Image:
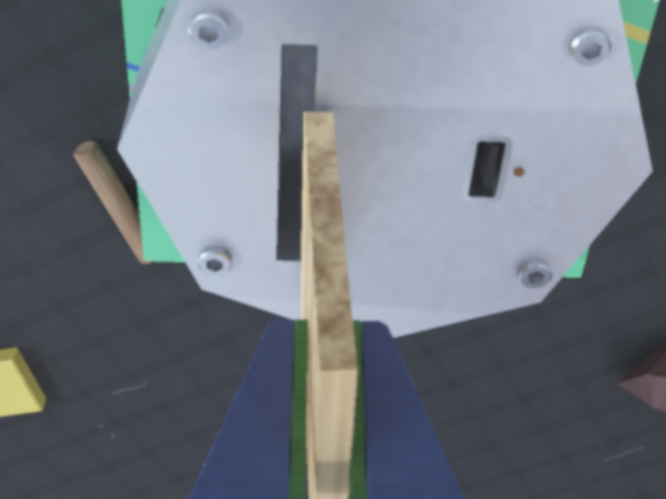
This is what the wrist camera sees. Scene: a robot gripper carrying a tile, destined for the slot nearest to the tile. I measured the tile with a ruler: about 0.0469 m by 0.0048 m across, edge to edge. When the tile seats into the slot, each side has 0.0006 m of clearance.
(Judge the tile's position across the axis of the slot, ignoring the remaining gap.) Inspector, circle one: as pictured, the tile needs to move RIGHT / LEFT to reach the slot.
Left
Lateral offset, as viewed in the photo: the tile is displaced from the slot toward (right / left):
Right
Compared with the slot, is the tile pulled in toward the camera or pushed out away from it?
Pushed out
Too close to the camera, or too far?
Too far.
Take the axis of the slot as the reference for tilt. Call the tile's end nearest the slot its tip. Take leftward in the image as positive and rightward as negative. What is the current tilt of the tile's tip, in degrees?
3°
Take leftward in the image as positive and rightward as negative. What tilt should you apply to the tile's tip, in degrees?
-3°
